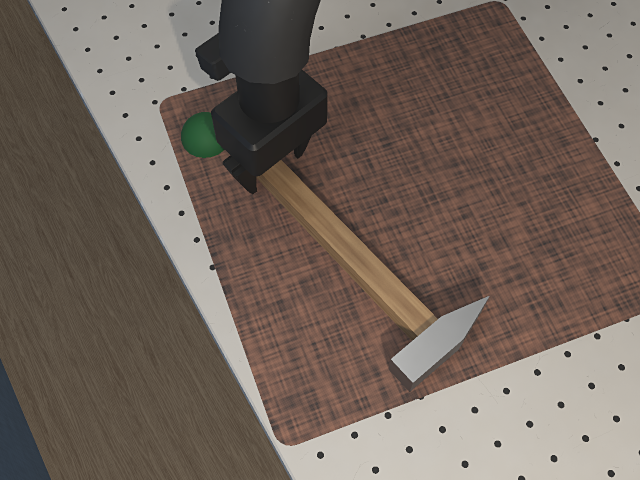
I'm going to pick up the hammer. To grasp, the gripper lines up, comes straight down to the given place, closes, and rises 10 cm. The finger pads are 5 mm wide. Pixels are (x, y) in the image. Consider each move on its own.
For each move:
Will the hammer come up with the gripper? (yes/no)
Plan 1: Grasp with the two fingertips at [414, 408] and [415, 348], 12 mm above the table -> no
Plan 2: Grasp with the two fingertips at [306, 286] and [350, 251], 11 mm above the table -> no
